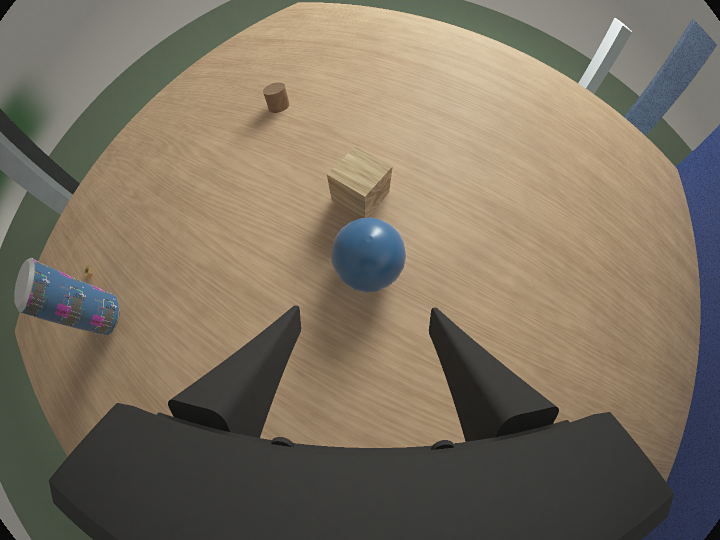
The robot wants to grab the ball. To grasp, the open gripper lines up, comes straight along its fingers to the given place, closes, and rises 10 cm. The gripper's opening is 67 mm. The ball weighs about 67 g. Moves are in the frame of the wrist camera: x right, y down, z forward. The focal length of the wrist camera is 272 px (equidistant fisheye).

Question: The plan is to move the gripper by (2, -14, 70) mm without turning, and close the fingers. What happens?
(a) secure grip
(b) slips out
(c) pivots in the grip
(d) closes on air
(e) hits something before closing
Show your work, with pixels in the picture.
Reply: Open fingertips: (322, 284) and (409, 285)
Their height above the table: 33 mm
Way in: clear.
The fingers overlap it by 9 mm from their tips.
They meet a corner or a slope.
That's too steep for friction to hold.
Answer: b

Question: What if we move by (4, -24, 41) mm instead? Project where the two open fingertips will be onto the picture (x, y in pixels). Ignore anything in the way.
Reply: (318, 272) and (420, 273)

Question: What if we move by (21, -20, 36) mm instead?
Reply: (345, 278) and (448, 279)

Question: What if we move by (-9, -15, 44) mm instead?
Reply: (301, 284) and (401, 286)

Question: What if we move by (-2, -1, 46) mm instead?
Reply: (311, 305) and (410, 306)

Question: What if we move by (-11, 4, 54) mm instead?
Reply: (301, 310) and (395, 312)

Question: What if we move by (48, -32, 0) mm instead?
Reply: (392, 256) and (510, 259)

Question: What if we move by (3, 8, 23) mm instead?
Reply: (313, 324) and (424, 325)

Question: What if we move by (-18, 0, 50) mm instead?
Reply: (290, 305) and (386, 307)
